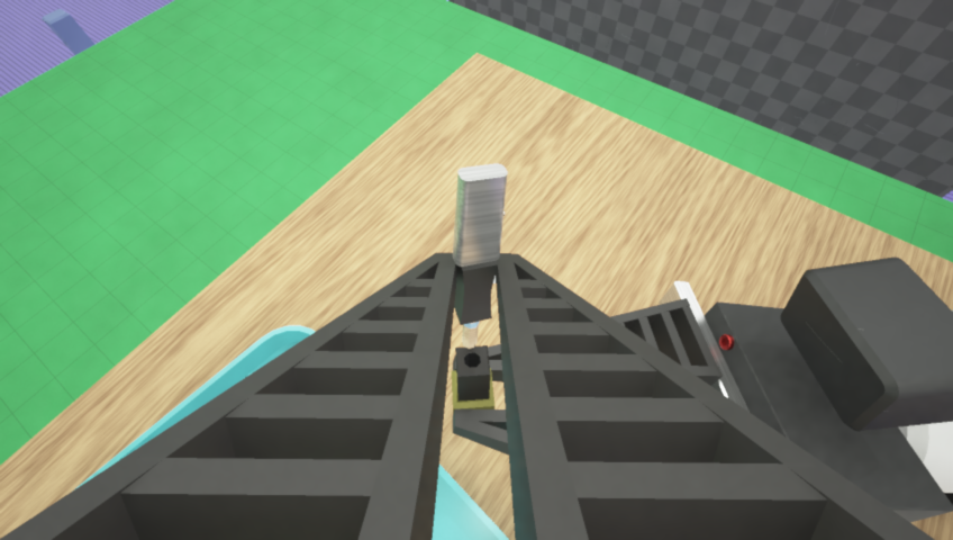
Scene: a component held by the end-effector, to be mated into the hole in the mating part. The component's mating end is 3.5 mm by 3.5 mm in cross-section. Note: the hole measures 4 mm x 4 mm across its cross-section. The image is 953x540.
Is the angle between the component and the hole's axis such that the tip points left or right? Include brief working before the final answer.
Tip at (469, 342)
30 mm back along its center line: (476, 255)
If it were straight, that would be at (468, 259)
The difference has a component of 7.8 px right
At about 5.12 px/mm, that's 7.8 / 5.12 = 1.5 mm
Its back end leans asin(1.5 / 30) = 3° that way, so its tip points left
Answer: left
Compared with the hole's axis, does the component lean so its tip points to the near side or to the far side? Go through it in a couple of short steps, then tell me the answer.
Tip at (469, 342)
30 mm back along its center line: (476, 255)
If it were straight, that would be at (468, 259)
The difference has a component of 3.6 px to the far side
At about 3.73 px/mm, that's 3.6 / 3.73 = 1.0 mm
Its back end leans asin(1.0 / 30) = 2° that way, so its tip points to the near side
Answer: near side
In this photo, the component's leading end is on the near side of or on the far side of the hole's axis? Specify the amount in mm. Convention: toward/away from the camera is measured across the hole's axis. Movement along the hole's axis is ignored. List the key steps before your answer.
Tip at (469, 342), hole at (472, 359)
Gap along the axis ≈ 2.2 mm
Pushed straight in, it lands at (469, 347)
Its miss has a component of 12.5 px to the far side
Scale that way ≈ 3.54 px/mm
Offset = 12.5 / 3.54 = 3.5 mm
Answer: far side, 3.5 mm
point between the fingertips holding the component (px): (476, 263)
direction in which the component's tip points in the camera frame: [-0.06, 0.69, 0.72]
